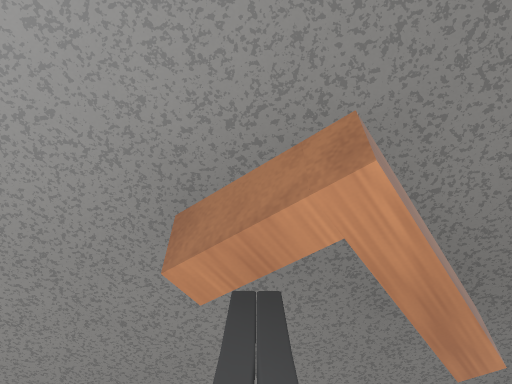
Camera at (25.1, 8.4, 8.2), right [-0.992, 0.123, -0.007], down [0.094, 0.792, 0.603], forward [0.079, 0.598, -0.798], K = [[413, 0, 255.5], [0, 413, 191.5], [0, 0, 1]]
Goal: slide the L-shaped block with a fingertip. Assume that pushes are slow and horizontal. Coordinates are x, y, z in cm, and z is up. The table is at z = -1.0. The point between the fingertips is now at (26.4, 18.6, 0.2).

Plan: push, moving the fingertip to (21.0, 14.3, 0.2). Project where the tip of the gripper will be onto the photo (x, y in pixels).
(464, 169)

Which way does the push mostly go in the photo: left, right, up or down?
right

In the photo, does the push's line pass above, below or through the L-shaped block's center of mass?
Above it

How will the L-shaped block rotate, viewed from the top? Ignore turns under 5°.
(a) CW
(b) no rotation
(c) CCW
a
